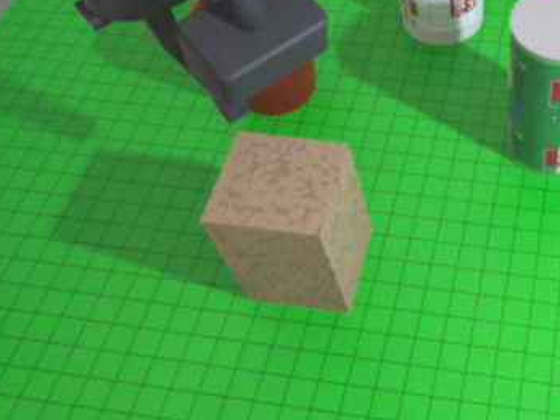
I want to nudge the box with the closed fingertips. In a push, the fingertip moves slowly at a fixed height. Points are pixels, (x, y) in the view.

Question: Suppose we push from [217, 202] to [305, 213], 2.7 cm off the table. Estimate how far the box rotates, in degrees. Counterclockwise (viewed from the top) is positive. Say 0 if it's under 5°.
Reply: -39

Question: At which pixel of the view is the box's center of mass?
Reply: [296, 226]

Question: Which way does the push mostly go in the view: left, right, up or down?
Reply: right
